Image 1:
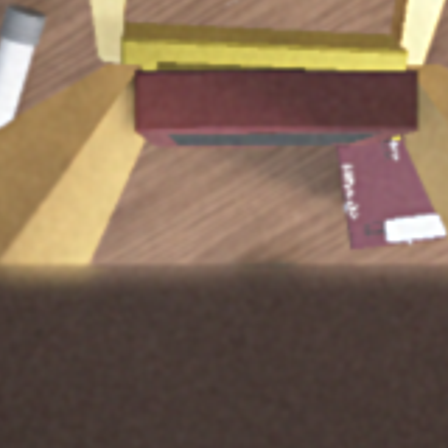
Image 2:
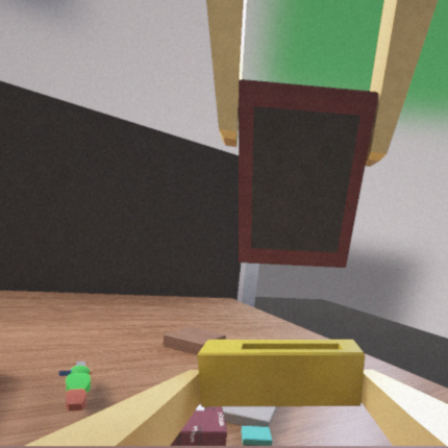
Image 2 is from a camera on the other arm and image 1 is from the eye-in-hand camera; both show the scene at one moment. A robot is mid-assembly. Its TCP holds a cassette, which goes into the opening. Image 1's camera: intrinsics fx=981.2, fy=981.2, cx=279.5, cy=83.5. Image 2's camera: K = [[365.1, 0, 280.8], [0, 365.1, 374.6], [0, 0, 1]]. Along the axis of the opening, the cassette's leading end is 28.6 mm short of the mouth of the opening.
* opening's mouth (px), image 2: x=291, y=346

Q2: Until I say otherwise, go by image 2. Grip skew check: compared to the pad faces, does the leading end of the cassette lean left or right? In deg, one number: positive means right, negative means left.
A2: +3
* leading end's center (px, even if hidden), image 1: x=261, y=124
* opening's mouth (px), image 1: x=246, y=85
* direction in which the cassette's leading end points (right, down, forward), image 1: [-0.07, 0.10, 0.99]
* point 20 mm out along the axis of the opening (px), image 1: x=256, y=111

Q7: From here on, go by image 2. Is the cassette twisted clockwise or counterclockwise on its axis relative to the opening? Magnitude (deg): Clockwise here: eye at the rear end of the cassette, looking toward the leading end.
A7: counterclockwise, 3 degrees

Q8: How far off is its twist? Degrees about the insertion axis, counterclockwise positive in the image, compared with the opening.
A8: +3

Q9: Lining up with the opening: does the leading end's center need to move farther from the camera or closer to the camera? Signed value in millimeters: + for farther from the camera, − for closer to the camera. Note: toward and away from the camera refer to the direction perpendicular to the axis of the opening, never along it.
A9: 0.0
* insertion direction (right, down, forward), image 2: [0.00, 0.94, 0.35]

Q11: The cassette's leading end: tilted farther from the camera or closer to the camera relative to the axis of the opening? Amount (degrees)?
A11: farther, 18 degrees

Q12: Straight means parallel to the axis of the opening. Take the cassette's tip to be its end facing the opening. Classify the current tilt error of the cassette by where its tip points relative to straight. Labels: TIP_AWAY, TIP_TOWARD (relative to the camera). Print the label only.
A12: TIP_AWAY

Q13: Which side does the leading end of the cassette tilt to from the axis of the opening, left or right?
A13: left

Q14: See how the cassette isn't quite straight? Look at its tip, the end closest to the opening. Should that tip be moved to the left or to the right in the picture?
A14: Right
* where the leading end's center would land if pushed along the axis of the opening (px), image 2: x=291, y=346
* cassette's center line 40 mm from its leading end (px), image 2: x=306, y=110
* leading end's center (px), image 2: x=292, y=261
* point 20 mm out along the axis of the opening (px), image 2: x=292, y=288
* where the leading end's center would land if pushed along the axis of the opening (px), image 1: x=247, y=85
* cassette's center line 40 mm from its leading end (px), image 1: x=276, y=103
